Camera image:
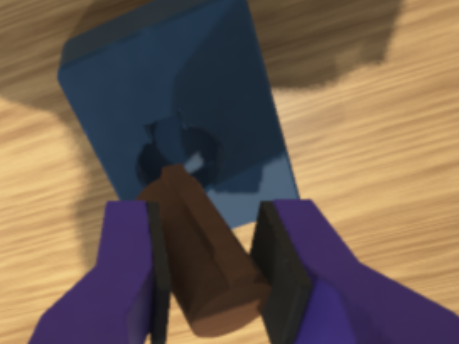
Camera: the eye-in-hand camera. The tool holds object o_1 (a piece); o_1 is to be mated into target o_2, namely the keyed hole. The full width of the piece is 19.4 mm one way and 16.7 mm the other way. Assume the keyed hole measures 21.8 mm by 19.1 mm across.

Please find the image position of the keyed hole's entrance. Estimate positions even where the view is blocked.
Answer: [180, 165]
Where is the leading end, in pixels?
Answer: [166, 202]
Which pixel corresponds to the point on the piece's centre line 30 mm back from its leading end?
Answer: [232, 311]
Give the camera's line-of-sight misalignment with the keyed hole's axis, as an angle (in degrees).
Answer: 32°
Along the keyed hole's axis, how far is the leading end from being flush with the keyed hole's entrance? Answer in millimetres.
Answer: 7 mm
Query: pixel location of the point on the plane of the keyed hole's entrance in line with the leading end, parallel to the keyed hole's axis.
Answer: [163, 185]
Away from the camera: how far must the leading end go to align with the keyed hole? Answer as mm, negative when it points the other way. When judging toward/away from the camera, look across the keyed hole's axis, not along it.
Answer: -5
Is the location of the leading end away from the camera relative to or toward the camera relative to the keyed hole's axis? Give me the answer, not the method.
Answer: away
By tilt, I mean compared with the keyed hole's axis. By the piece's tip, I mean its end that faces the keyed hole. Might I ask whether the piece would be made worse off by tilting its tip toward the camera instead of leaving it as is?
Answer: Yes
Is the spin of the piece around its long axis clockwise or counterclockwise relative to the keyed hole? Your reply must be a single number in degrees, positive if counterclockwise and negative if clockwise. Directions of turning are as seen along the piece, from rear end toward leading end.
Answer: -23
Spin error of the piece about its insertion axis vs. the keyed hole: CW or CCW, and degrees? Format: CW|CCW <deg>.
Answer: CW 23
